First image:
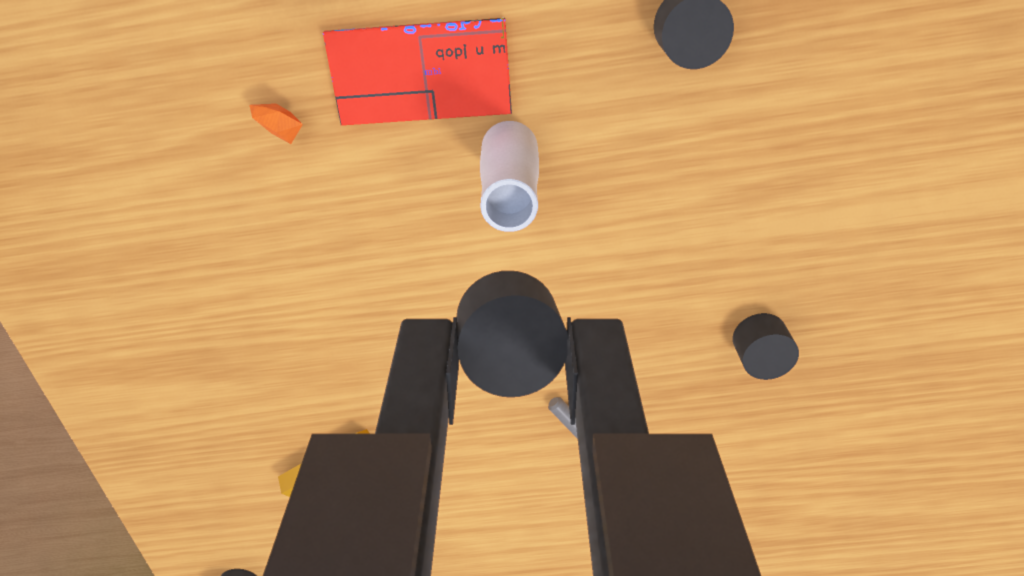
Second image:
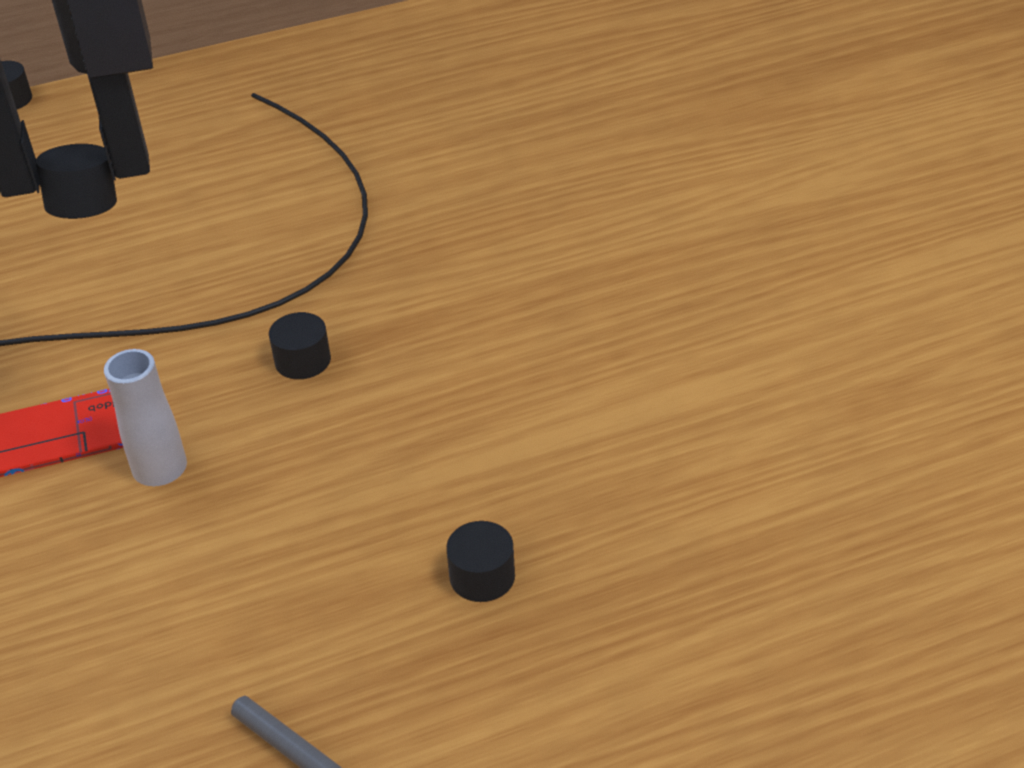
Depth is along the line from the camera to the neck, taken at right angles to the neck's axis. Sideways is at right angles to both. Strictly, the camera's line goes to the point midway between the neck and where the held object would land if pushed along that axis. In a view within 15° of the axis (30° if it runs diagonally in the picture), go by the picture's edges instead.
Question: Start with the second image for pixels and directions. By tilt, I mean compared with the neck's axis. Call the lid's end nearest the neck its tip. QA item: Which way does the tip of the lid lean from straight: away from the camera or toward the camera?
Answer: The tip leans 10° toward the camera.
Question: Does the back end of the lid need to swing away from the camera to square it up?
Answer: No
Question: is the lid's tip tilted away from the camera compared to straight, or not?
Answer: no
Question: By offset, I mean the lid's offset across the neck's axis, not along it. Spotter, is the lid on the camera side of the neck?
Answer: No
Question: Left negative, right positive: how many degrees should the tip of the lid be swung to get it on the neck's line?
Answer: 7°
